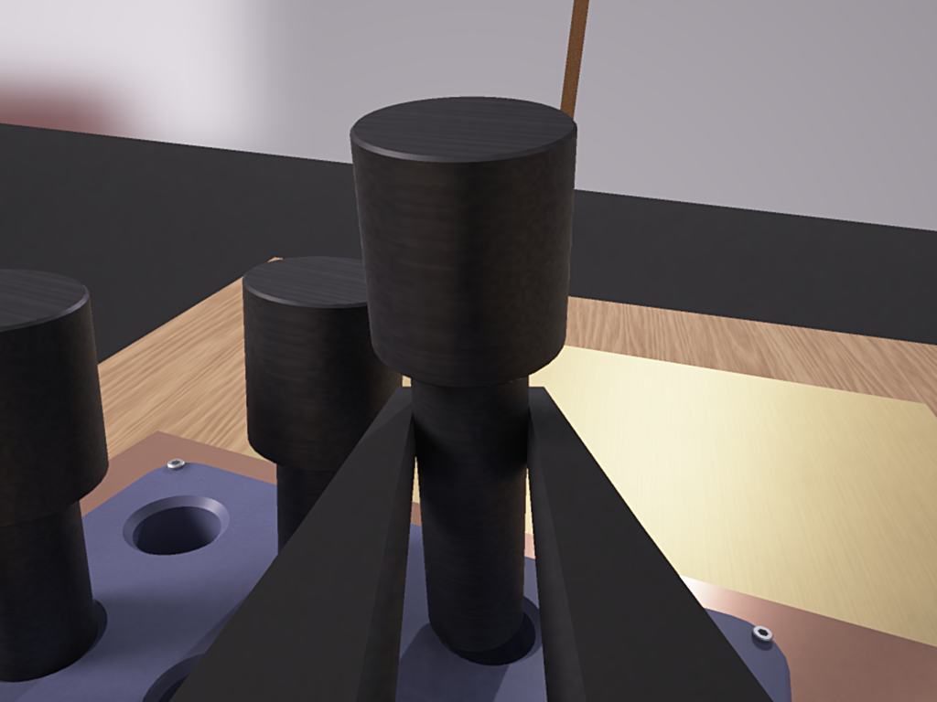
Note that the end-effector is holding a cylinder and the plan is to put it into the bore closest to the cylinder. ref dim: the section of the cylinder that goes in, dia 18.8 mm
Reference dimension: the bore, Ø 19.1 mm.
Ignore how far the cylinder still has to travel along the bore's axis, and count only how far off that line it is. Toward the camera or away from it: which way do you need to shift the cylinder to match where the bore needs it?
Away
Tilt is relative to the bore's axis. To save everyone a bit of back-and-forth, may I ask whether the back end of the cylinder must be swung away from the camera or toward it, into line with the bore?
Away
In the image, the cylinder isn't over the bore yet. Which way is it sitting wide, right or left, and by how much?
Left, 2.9 mm
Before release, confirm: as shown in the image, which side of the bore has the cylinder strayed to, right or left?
Left
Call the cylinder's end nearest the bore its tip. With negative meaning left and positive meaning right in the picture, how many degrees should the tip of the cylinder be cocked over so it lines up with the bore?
-5.0°
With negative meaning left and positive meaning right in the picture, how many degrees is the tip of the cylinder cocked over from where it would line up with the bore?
5.0°
